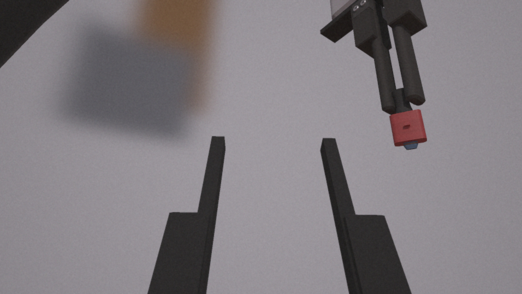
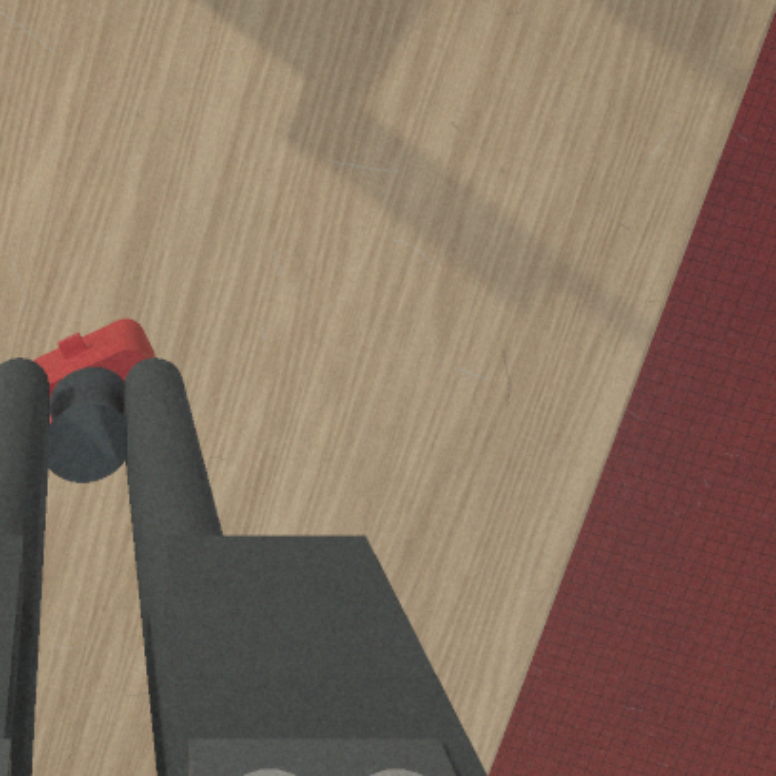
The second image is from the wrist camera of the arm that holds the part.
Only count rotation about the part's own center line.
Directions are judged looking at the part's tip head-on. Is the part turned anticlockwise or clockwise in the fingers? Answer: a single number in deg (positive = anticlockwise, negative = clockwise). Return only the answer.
-26
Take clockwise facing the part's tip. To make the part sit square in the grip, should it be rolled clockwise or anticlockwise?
anticlockwise
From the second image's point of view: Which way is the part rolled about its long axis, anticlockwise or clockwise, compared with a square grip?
anticlockwise
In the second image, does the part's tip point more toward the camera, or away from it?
away
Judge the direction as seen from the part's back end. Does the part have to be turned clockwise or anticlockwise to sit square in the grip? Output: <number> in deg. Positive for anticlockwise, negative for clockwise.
-26
